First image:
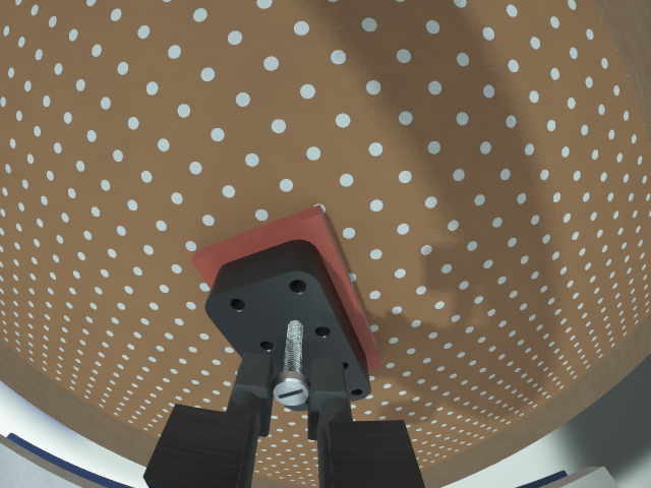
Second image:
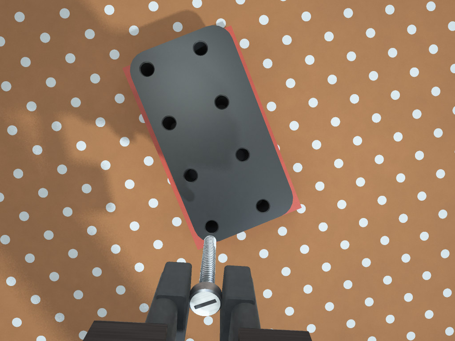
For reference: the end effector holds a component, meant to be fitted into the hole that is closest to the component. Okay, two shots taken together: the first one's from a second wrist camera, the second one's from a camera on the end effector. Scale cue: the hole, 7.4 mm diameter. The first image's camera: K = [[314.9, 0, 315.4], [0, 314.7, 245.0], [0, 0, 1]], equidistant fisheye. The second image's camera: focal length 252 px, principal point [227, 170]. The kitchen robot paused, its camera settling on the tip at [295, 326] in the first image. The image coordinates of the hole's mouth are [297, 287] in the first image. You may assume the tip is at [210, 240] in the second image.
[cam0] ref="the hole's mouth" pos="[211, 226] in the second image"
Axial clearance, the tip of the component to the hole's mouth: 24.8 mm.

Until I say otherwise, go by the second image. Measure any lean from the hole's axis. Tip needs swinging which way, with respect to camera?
Away from the camera.
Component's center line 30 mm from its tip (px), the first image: [291, 375]
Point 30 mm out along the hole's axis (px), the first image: [294, 335]
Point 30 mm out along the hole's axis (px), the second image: [209, 244]
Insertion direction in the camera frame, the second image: [-0.03, -0.04, 1.00]
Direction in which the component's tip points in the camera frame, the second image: [-0.02, -0.29, 0.96]
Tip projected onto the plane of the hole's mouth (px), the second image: [211, 226]
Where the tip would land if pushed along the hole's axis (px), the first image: [297, 287]
